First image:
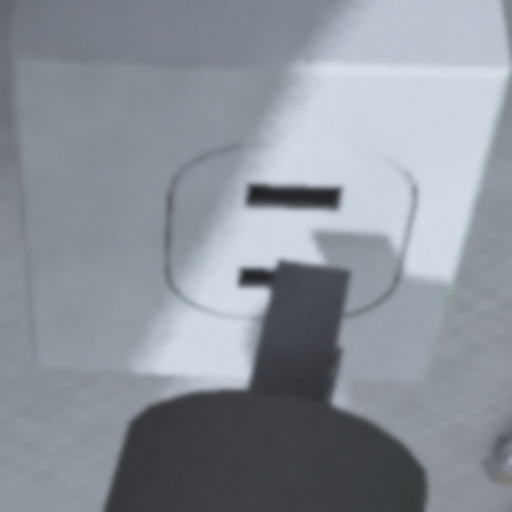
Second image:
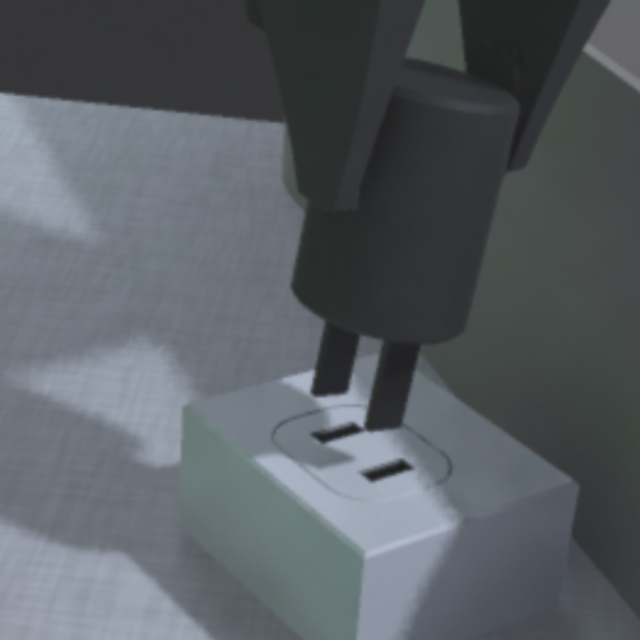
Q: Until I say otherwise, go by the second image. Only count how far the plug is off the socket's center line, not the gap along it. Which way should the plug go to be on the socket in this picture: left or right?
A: right

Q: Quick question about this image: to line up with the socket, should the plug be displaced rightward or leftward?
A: It should be displaced rightward.

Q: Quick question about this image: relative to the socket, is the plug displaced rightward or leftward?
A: It's displaced leftward.

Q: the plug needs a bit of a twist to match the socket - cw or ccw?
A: cw

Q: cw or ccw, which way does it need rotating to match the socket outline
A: cw

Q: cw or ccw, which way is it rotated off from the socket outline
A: ccw

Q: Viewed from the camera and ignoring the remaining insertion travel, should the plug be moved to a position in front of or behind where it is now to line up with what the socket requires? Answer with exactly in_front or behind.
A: behind

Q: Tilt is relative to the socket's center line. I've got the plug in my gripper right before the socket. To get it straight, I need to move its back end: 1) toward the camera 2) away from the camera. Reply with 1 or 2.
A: 1

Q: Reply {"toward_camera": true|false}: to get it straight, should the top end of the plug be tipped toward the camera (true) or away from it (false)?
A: {"toward_camera": true}

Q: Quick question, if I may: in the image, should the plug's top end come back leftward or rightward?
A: It should come back 7° leftward.
